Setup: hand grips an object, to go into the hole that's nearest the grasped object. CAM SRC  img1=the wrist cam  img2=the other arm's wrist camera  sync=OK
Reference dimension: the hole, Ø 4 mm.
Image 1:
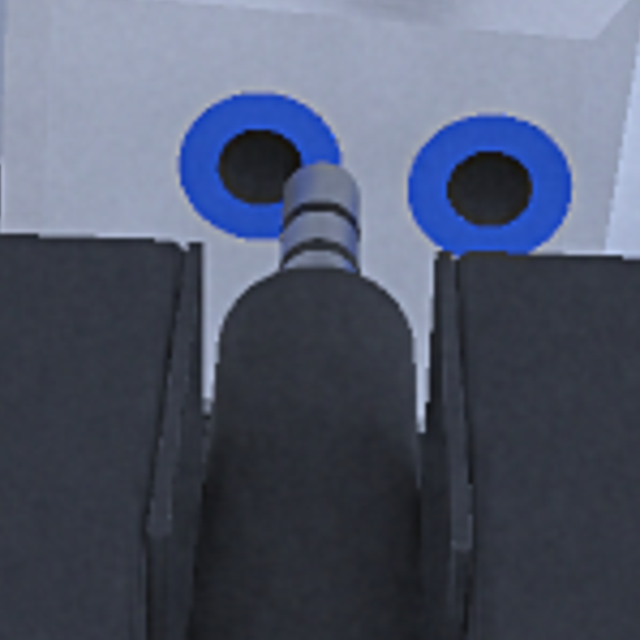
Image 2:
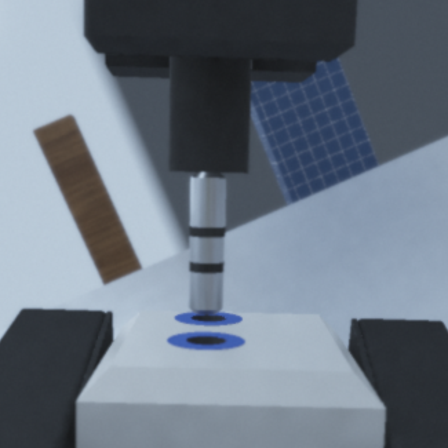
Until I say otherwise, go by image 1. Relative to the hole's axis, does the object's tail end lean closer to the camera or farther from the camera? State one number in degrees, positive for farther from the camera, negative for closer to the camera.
0
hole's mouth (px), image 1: (260, 167)
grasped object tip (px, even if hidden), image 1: (321, 192)
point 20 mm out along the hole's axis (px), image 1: (234, 398)
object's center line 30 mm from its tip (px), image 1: (307, 593)
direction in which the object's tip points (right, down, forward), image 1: [0.04, -0.45, 0.89]
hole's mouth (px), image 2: (206, 340)
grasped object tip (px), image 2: (205, 312)
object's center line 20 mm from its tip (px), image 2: (209, 110)
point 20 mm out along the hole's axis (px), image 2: (210, 132)
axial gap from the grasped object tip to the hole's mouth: 2.2 mm
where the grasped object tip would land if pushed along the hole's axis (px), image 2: (205, 334)
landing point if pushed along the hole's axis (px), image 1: (323, 169)
